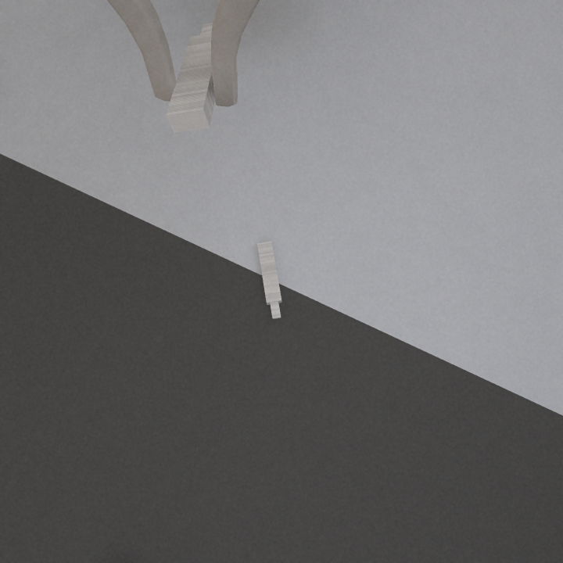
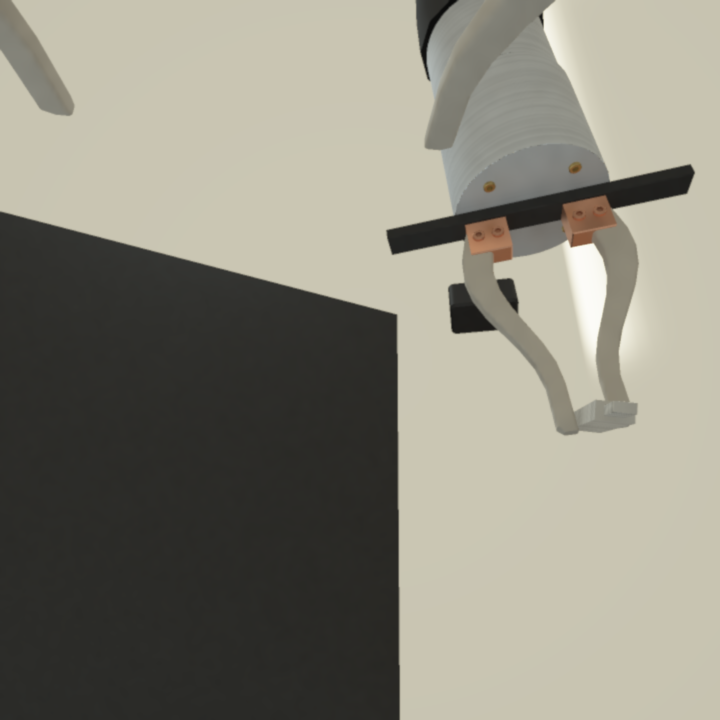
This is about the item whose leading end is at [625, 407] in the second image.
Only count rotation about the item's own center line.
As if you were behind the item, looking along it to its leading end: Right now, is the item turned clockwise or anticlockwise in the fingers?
Anticlockwise

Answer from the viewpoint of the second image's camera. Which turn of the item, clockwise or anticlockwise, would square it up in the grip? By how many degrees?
14.9° anticlockwise

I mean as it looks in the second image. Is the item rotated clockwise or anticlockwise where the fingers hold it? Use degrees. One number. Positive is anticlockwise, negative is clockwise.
-14.9

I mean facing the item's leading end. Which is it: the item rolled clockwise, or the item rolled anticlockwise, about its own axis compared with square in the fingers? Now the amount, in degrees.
14.9° clockwise

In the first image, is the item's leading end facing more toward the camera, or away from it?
Away
